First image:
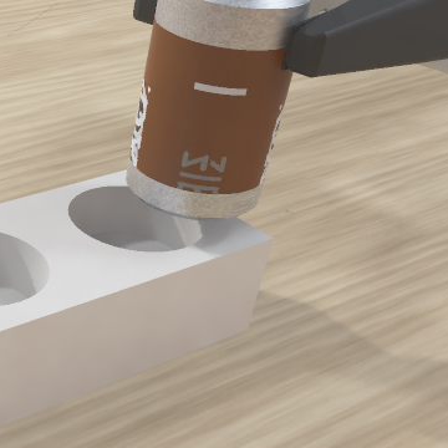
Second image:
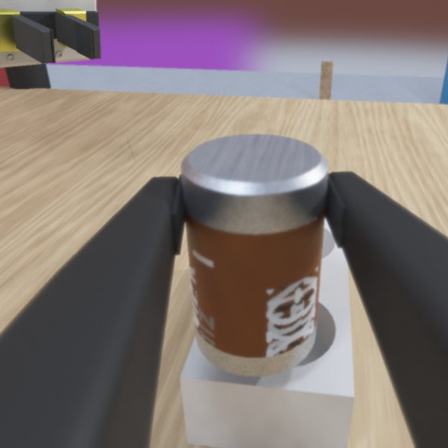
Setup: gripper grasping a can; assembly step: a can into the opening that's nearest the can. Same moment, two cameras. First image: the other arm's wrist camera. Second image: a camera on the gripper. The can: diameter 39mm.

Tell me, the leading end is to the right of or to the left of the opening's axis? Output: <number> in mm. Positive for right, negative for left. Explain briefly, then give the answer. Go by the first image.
Leading end at x=190, y=191, opening at x=136, y=217
Gap along the axis ≈ 8.2 mm
Pushed straight in, it lands at x=185, y=216
Its miss has a component of 48.0 px right
Scale that way ≈ 3.4 px/mm
Offset = 48.0 / 3.4 = 14.1 mm
Answer: 14.1
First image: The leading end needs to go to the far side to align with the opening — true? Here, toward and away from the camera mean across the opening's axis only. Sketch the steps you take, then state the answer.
The first image: leading end at x=190, y=191, opening at x=136, y=217
The second image: leading end at x=255, y=333, opening at x=279, y=324
Let g be the gap along the axis, d the offset away from the first image's camera, and s the offset to the right in the first image
s ≈ 14.1 mm
In the first image it looks 9.9 mm out along the axis: 0.89 g + 0.46 d - 0.01 s = 9.9
In the second image it looks -3.0 mm out along the axis: 0.74 g - 0.54 d - 0.4 s = -3.0
Solving: g = 8.1 mm, d = 6.2 mm
Answer: No
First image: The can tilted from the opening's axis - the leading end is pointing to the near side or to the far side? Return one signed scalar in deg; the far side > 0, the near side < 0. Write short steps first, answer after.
If it were straight, the can would be seen about 64° from end-on
It's seen about 64° from end-on
Its top leans 64 - 64 = 0°
Answer: 0
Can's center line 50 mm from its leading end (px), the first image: x=227, y=24
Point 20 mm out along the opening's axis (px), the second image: x=280, y=280
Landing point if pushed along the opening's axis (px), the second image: x=256, y=351
